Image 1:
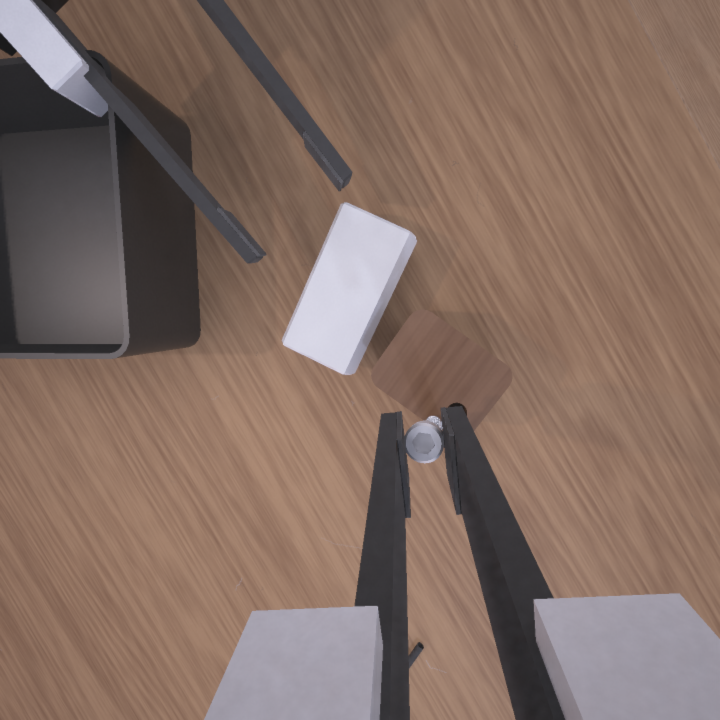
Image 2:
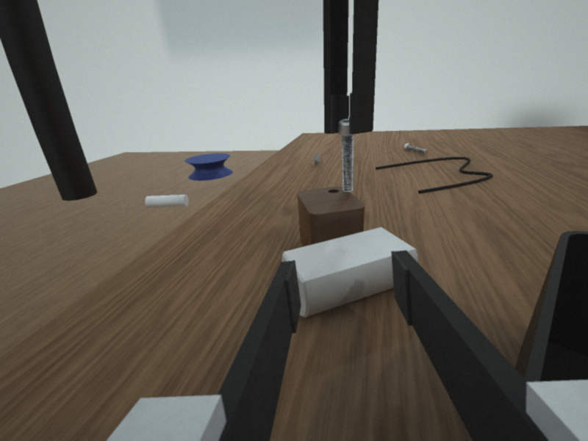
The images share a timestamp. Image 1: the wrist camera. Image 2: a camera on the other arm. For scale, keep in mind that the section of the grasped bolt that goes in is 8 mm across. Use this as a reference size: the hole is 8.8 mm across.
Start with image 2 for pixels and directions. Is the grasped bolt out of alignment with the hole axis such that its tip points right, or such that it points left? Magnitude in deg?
0.9° right

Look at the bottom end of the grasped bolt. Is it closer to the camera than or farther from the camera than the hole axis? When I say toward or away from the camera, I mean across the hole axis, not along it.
Closer

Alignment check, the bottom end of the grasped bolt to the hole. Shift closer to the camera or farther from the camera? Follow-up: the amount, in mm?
1 mm farther

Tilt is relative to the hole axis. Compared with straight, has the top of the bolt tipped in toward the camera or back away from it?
It has tipped 9.9 degrees in toward the camera.

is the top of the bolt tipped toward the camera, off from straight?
yes

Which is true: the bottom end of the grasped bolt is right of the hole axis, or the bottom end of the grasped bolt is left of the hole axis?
Right

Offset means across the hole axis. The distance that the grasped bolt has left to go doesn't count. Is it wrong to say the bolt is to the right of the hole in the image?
No
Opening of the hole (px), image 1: [456, 412]
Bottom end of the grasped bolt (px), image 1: [433, 424]
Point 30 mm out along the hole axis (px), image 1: [463, 432]
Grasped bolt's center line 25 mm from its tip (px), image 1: [429, 432]
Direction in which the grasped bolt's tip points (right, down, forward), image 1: [0.22, 0.04, 0.97]
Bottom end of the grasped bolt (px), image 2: [347, 190]
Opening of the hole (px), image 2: [333, 191]
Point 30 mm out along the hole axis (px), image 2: [333, 153]
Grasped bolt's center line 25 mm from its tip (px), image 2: [347, 159]
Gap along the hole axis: 1 mm
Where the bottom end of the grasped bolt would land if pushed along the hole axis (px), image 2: [347, 191]
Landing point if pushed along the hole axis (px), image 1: [433, 424]

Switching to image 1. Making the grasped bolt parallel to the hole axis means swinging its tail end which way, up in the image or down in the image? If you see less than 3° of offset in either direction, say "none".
Down

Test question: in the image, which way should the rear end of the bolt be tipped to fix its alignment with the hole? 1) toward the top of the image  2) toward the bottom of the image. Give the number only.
2
